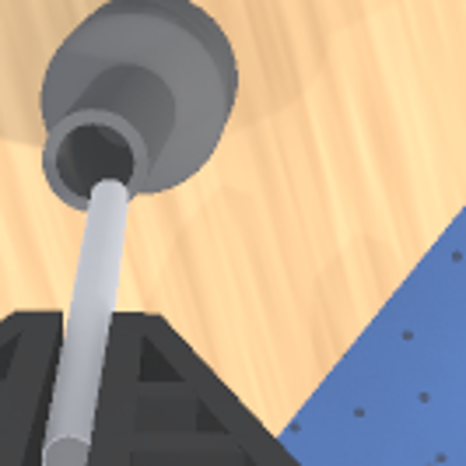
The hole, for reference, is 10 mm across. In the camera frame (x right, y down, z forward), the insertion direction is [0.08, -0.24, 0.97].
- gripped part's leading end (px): (109, 197)
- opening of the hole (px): (95, 161)
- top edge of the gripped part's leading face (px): (109, 179)
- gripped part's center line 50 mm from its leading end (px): (87, 340)
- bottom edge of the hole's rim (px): (95, 200)
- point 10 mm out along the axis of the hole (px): (82, 181)
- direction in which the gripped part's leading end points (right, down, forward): [-0.03, -0.27, 0.96]
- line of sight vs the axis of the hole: 16°
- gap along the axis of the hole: 5 mm
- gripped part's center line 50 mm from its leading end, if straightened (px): (34, 326)
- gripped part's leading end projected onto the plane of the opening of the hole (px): (115, 187)
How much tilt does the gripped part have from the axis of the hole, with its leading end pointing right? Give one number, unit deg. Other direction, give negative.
-6
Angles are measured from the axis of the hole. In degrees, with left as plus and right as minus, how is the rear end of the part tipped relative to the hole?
-6°
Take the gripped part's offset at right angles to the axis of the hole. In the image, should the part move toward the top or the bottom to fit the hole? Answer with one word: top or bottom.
top
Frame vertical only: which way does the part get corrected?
Toward the top
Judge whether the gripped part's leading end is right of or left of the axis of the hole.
right
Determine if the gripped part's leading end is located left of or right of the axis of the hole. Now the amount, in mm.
right, 3 mm
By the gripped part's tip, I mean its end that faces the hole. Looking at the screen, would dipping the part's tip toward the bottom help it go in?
Yes
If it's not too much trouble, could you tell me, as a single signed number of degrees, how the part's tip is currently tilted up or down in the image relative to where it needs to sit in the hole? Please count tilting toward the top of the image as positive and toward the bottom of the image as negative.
+2°
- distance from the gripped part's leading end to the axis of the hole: 4 mm
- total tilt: 6°
